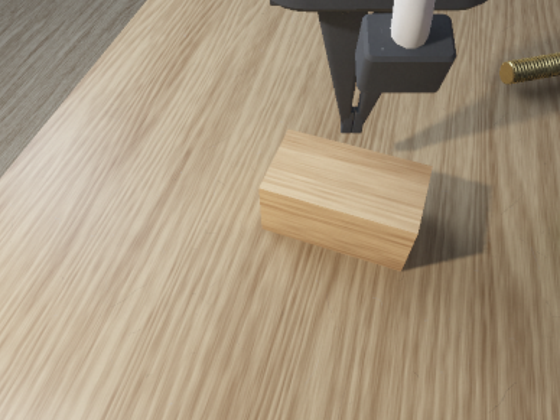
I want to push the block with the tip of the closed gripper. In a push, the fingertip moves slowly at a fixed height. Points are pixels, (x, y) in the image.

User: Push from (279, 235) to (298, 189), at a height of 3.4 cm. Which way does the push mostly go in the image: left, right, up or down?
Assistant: up

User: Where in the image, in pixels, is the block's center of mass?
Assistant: (343, 198)

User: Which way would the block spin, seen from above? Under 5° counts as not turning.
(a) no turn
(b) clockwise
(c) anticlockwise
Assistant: b
